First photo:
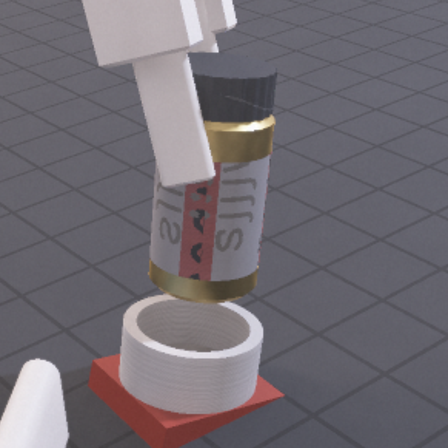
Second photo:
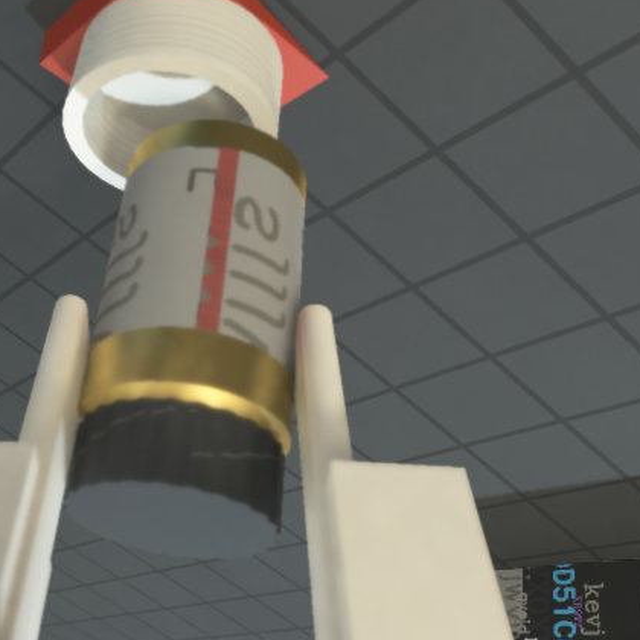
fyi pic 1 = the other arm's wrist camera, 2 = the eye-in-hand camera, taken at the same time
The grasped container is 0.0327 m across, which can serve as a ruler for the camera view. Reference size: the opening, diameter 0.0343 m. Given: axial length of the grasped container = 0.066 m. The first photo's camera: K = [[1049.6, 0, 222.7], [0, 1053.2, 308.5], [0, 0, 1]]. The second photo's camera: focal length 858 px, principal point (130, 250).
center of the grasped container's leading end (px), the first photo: (202, 282)
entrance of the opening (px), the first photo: (193, 324)
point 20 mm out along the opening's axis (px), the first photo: (200, 262)
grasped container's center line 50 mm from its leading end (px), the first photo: (216, 121)
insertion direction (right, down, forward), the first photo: [-0.11, 0.89, 0.43]
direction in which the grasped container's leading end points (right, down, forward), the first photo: [-0.09, 0.90, 0.43]
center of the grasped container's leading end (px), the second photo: (217, 174)
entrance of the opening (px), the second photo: (168, 136)
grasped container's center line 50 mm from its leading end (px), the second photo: (183, 419)
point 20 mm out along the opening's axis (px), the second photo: (153, 217)
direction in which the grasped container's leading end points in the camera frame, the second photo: [0.16, -0.80, 0.57]
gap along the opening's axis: 9.0 mm
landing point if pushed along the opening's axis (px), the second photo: (221, 138)
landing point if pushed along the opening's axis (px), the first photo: (199, 309)
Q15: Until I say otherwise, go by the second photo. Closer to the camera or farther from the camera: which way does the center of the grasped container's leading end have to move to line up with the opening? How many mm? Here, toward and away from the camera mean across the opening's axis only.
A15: farther, 1.7 mm
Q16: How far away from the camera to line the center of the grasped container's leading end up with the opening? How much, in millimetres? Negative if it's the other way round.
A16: 1.7
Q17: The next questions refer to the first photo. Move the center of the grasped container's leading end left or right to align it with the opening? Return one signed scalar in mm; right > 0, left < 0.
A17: -1.2
